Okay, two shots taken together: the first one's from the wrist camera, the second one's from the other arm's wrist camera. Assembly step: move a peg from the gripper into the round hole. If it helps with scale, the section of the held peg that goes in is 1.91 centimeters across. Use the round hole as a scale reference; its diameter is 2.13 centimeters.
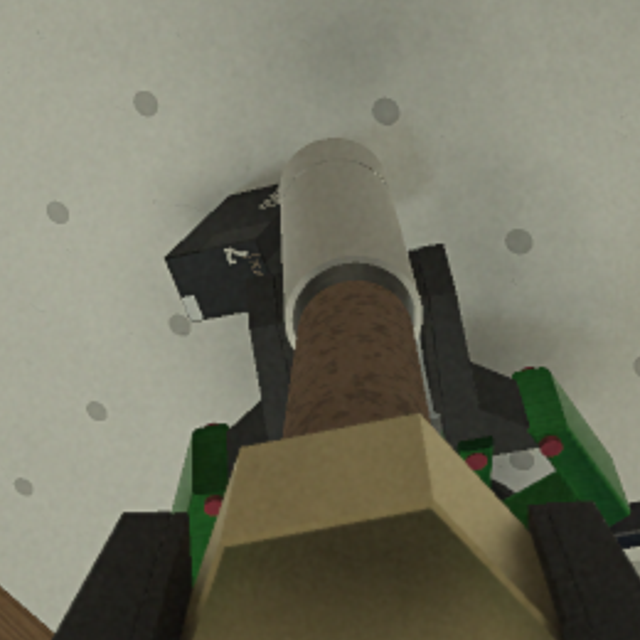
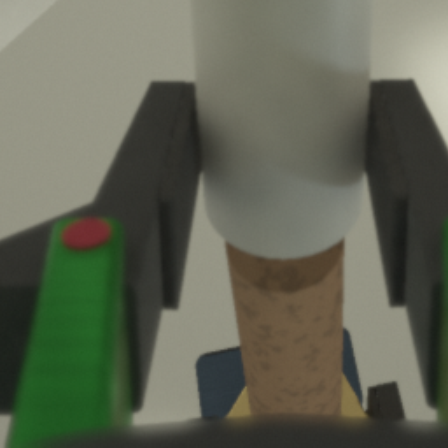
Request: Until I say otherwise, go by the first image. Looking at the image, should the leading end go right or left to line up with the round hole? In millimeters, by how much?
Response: Right, 0.2 mm

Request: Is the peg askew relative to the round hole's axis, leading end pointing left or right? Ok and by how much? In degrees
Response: Right, 2°

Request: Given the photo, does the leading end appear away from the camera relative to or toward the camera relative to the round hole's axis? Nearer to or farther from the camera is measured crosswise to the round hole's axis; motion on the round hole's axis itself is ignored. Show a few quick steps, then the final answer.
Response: The first image: leading end at (355, 337), round hole at (354, 319)
The second image: leading end at (284, 235), round hole at (283, 193)
Let g be the gap along the axis, d the offset away from the first image's camera, and s the offset to the right in the first image
s ≈ -0.2 mm
In the first image it looks 3.0 mm out along the axis: 0.45 g + 0.9 d = 3.0
In the second image it looks 6.3 mm out along the axis: 0.69 g + 0.72 d + 0.02 s = 6.3
Solving: g = 11.8 mm, d = -2.6 mm
=> Toward

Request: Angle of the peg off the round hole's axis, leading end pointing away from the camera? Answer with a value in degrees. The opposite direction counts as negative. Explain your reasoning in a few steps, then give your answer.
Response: Leading end at (355, 337)
50 mm back along its center line: (358, 452)
If it were straight, that would be at (383, 516)
The difference has a component of 62.4 px toward the camera
At about 6.66 px/mm, that's 62.4 / 6.66 = 9.4 mm
Its tail end leans asin(9.4 / 50) = 11° that way, so its leading end points away from the camera
=> 11

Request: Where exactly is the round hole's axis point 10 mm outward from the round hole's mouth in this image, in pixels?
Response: (358, 345)

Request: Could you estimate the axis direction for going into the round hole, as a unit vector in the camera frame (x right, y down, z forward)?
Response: [-0.08, -0.44, 0.90]

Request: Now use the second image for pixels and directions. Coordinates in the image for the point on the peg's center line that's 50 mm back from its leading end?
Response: (293, 370)

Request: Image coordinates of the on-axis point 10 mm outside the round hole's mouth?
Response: (283, 240)

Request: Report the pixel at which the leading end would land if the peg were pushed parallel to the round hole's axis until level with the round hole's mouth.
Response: (284, 180)

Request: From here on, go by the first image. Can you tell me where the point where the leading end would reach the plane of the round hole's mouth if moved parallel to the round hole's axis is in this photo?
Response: (350, 305)
